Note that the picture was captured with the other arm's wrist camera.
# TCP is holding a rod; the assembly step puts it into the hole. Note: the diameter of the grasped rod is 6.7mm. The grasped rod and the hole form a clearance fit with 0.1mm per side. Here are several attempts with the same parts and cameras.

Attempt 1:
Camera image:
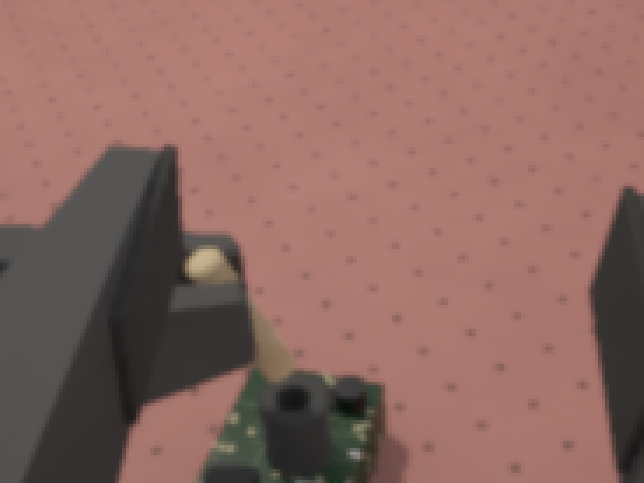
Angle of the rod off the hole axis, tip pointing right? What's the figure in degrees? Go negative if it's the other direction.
19.8
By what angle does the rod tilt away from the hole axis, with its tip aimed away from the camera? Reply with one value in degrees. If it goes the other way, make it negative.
4.7
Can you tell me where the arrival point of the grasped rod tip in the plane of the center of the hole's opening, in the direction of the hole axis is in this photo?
(285, 399)

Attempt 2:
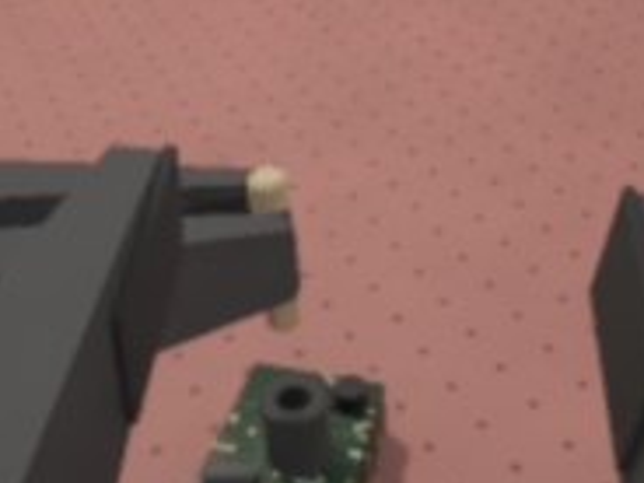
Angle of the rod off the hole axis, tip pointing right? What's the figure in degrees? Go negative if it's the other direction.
0.0
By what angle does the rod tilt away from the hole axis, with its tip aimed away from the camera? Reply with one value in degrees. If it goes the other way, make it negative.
0.0
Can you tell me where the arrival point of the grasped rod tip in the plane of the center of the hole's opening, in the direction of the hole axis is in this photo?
(293, 398)

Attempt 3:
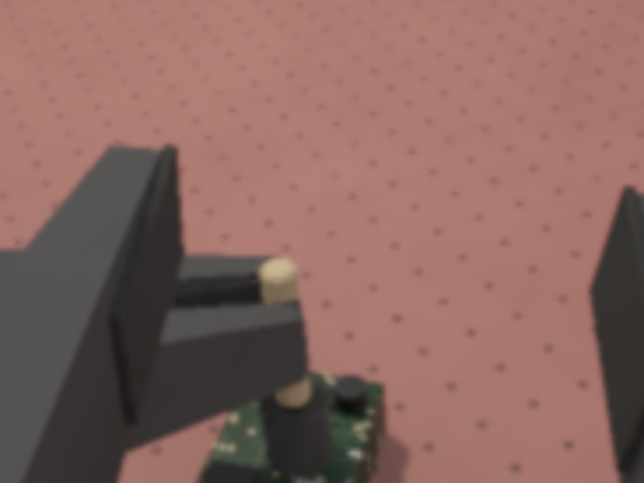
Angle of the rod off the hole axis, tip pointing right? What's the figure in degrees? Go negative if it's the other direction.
0.0
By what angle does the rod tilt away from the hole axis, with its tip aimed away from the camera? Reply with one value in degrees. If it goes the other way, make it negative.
-0.4
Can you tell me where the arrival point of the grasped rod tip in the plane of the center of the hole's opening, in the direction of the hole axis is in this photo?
(293, 397)

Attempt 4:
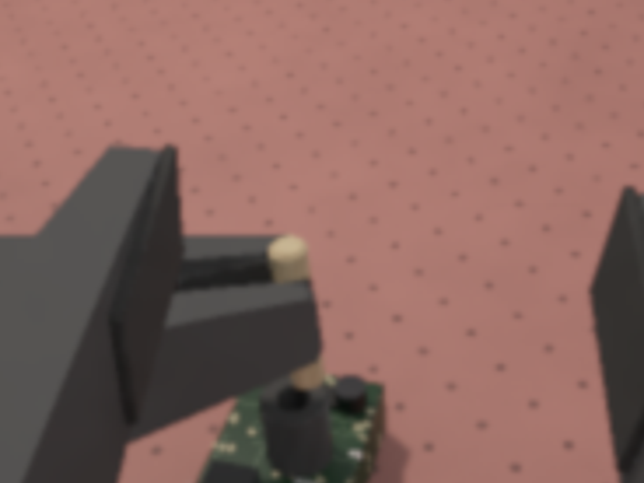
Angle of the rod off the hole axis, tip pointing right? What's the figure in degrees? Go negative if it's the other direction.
2.2
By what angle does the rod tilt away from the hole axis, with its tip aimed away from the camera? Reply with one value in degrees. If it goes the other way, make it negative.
0.1
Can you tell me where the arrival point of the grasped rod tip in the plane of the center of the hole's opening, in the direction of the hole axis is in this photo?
(311, 401)

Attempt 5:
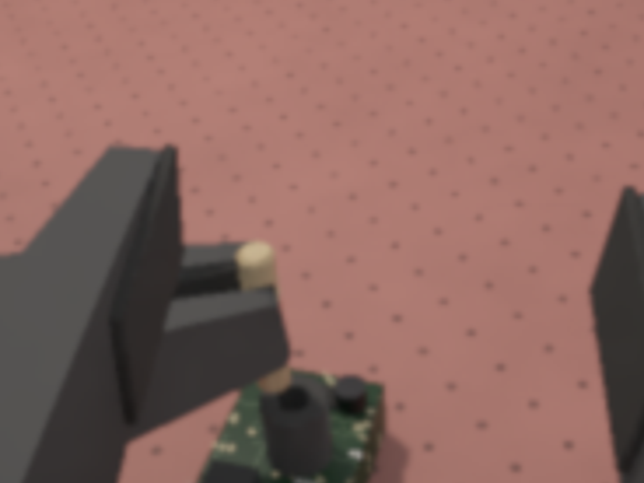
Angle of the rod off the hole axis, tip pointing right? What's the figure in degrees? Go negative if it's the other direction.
0.7
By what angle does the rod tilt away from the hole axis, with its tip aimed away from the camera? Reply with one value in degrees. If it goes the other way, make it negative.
1.1
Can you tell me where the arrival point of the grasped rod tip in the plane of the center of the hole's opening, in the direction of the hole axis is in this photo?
(277, 400)

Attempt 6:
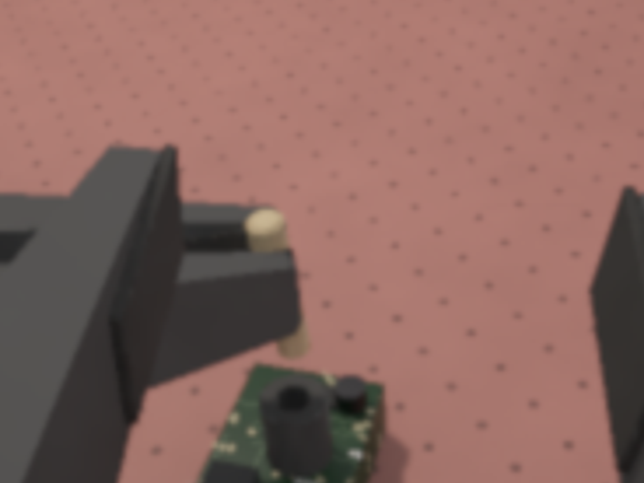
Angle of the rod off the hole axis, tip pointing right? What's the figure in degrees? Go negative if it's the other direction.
4.7
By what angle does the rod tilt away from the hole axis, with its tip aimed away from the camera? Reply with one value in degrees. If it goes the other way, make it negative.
2.6
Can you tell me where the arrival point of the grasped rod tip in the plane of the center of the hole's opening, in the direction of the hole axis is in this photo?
(299, 389)

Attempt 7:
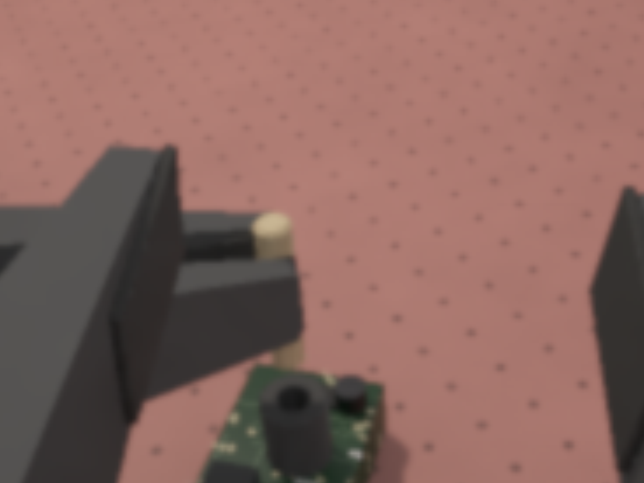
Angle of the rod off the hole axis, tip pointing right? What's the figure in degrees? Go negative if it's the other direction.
0.0
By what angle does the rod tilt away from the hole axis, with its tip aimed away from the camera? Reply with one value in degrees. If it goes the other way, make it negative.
0.0
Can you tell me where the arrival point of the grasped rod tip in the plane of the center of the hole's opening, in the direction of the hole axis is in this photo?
(293, 398)

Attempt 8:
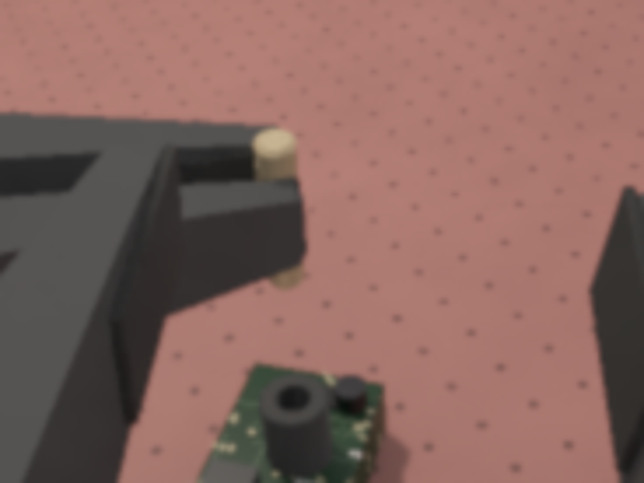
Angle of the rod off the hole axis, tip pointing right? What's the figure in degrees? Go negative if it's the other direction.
-1.0
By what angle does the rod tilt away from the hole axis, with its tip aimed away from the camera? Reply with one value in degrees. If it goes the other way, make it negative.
9.1
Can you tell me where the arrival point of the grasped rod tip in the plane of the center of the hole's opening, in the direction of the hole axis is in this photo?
(299, 391)
